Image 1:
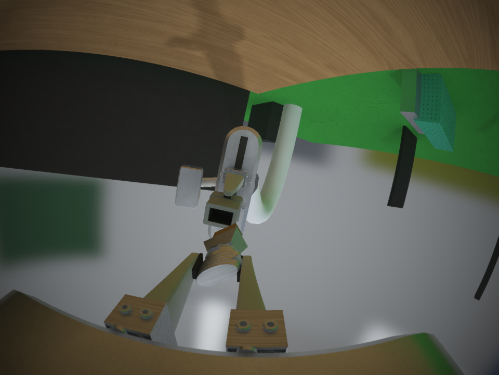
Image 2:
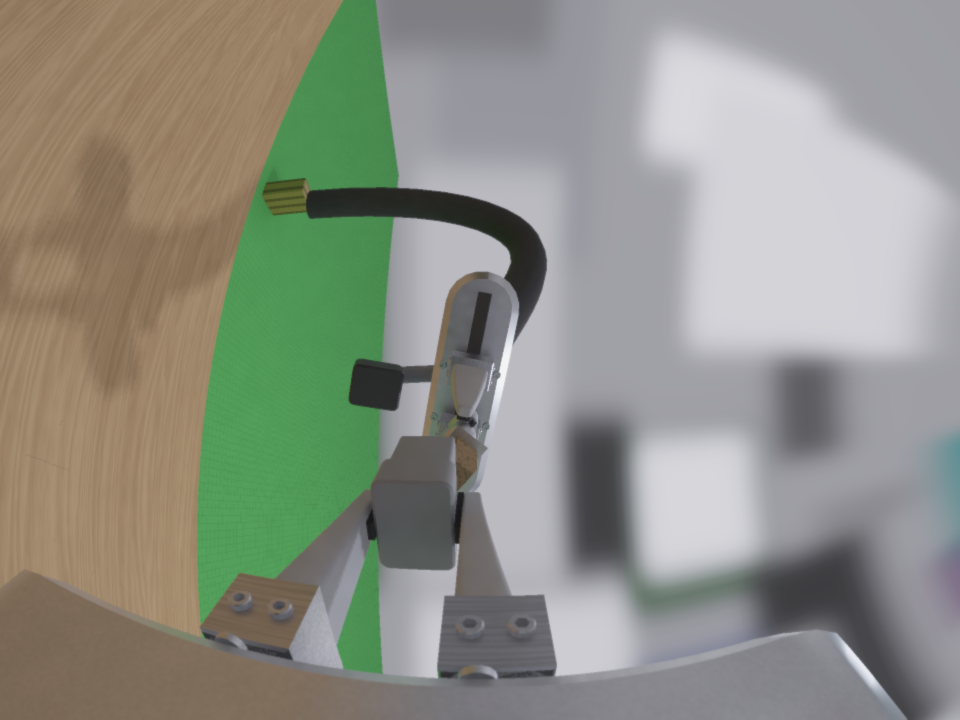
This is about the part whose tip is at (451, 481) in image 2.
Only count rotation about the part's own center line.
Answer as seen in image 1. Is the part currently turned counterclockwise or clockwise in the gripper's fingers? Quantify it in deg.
28° counterclockwise
